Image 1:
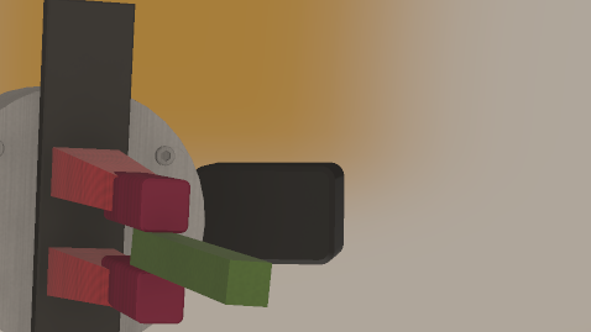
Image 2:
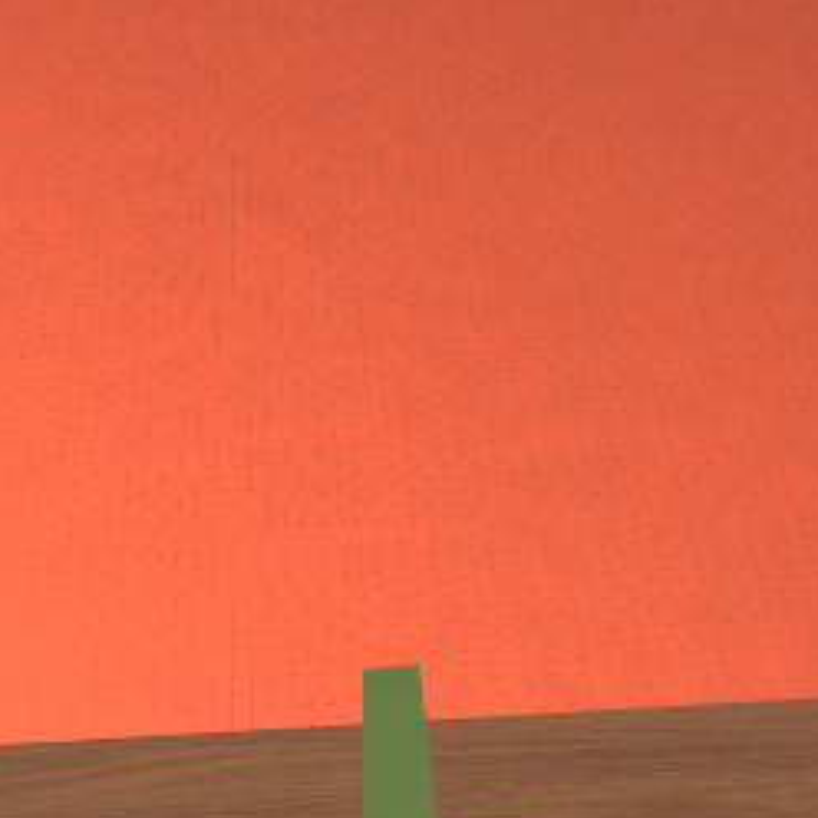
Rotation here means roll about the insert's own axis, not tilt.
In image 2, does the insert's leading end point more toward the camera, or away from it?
away
